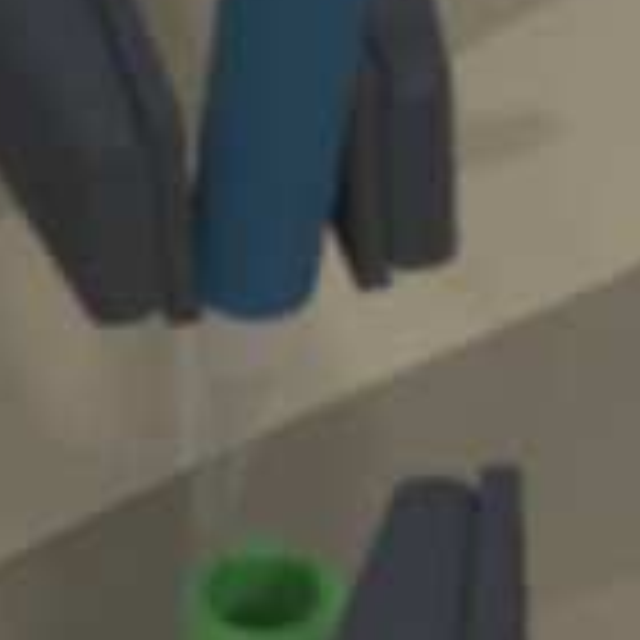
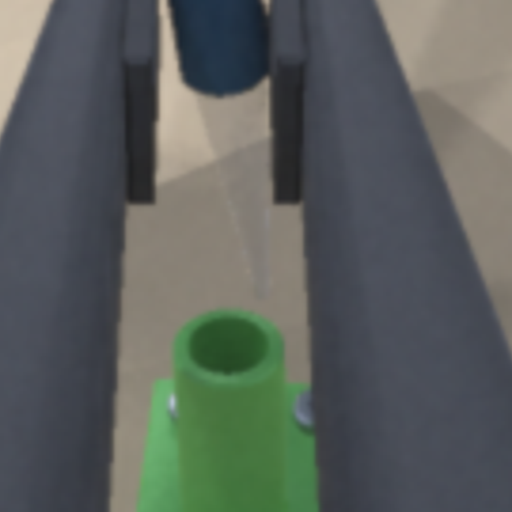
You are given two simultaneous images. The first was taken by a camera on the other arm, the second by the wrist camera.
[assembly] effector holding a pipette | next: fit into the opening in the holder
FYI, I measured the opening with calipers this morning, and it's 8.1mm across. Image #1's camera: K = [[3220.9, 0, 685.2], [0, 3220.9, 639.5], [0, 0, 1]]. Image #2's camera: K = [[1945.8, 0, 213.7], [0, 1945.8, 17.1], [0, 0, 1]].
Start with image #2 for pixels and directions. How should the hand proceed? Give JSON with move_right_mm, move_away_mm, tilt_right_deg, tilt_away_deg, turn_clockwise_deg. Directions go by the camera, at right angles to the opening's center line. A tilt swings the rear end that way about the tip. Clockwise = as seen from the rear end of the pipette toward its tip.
{"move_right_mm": -3.6, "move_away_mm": -0.1, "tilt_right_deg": 7, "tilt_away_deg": -8, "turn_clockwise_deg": 0}
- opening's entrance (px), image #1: [263, 593]
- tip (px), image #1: [209, 536]
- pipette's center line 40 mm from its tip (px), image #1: [277, 93]
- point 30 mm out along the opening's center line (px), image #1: [248, 249]
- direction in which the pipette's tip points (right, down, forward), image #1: [-0.21, 0.64, 0.74]
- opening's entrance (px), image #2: [228, 345]
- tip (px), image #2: [263, 295]
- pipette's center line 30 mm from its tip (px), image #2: [219, 22]
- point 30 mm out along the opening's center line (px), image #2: [219, 103]
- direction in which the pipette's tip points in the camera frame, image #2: [0.15, 0.89, 0.44]
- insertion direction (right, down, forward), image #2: [0.03, 0.82, 0.57]
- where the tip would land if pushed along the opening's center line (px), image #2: [264, 343]
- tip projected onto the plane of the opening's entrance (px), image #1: [213, 603]
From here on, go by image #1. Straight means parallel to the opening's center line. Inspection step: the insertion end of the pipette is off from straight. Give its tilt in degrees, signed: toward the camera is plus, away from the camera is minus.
-7°
